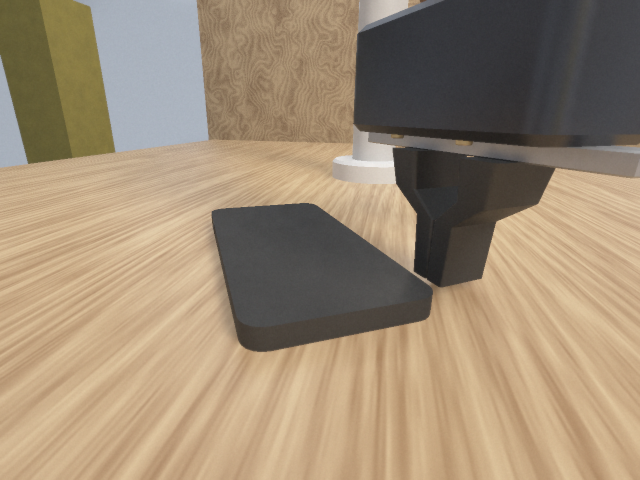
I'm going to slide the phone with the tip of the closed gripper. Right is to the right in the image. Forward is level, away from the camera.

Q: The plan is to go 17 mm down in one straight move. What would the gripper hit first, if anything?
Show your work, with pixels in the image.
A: Path of the gripper's tip: (447, 274) to (441, 310)
Height above the table: 4 mm to -13 mm
After 4 mm, a finger hits the table at (426, 288).
Answer: The table
